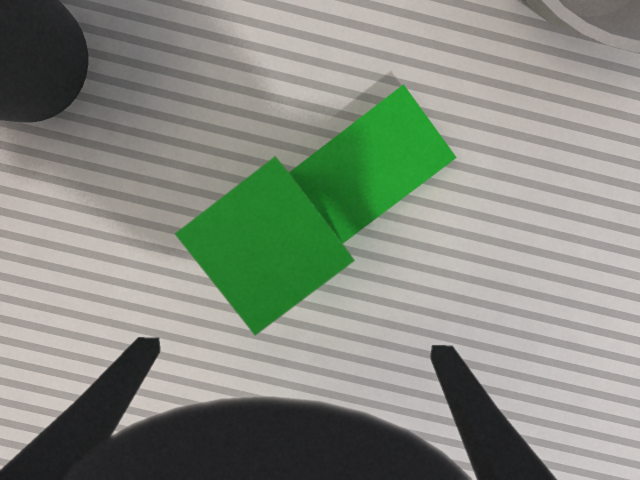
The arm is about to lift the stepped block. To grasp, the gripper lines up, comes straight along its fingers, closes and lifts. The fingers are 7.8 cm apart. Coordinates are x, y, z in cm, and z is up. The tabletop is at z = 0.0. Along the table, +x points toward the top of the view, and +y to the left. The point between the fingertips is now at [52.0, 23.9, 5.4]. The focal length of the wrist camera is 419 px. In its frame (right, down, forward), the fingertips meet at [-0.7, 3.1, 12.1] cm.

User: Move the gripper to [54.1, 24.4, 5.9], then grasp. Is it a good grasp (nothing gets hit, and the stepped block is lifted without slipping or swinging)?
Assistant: No.

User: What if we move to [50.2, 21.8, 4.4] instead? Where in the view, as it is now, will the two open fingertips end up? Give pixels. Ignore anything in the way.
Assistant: [239, 390] and [487, 396]

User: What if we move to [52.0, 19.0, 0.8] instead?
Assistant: [325, 305] and [520, 310]

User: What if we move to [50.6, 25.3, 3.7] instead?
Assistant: [135, 367] and [371, 373]

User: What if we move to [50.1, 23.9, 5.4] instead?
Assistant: [161, 408] and [429, 415]

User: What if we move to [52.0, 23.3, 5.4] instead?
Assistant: [179, 342] and [450, 349]

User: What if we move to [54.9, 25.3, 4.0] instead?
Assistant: [126, 237] and [374, 244]

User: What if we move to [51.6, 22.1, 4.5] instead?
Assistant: [227, 347] and [477, 353]

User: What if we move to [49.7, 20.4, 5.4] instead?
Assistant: [281, 419] and [547, 425]
